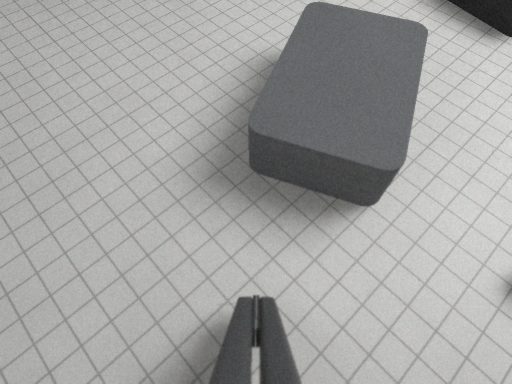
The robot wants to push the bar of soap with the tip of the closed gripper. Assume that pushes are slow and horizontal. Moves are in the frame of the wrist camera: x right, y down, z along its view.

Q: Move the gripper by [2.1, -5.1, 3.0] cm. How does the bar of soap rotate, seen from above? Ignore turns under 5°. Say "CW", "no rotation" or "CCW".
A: no rotation
